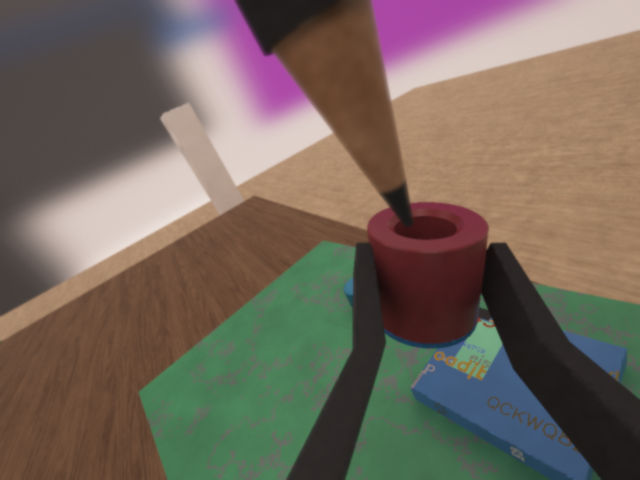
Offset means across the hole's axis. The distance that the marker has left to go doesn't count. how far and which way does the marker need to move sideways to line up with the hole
3.3 mm right

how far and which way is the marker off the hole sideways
3.3 mm left

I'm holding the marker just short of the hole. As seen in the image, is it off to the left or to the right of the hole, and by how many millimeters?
To the left, 3.3 mm

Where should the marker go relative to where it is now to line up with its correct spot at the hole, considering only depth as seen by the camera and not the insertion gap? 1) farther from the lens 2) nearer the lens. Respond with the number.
1

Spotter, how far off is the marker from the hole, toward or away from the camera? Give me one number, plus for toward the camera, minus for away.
+33.5 mm

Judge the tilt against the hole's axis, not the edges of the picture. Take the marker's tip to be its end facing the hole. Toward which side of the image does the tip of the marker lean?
Right

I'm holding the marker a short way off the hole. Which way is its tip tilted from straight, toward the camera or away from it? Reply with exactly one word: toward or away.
away

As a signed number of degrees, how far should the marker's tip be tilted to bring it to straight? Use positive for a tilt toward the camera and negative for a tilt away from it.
+7°
